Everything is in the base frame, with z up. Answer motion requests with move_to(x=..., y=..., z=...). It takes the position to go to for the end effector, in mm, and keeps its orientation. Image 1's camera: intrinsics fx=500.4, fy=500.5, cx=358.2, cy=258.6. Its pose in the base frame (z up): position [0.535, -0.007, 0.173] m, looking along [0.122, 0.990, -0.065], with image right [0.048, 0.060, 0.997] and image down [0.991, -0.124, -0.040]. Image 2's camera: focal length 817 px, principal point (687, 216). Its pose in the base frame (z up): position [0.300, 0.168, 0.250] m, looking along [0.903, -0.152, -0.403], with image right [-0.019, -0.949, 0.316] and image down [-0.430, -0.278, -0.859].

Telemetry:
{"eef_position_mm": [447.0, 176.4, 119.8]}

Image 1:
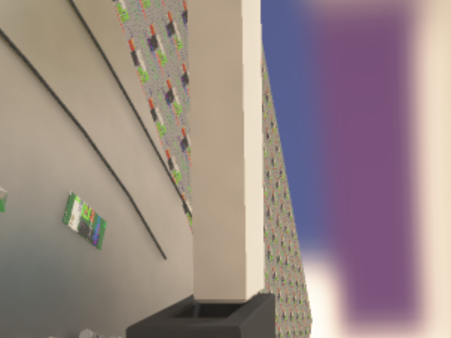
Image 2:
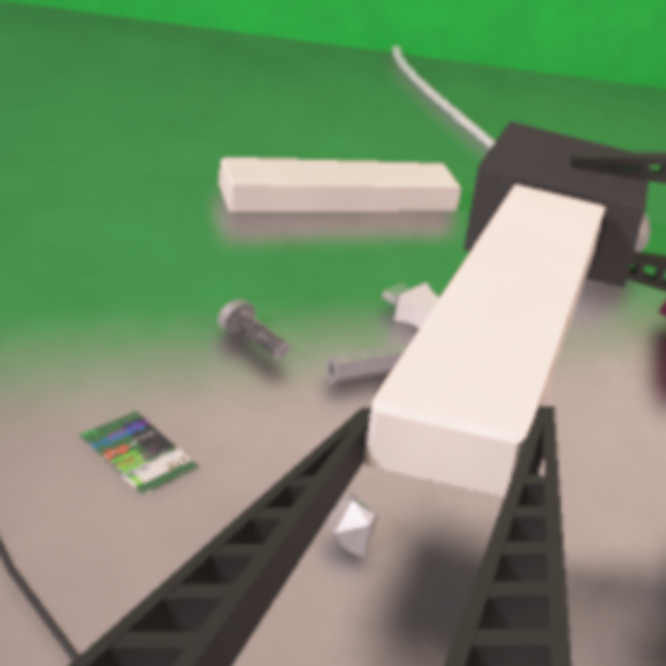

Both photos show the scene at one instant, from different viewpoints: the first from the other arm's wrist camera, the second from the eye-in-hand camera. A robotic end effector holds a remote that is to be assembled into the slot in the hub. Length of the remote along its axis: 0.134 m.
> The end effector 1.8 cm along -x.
move_to(x=429.0, y=176.4, z=119.8)
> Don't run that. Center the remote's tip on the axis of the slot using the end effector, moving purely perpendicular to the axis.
move_to(x=446.6, y=175.7, z=112.3)
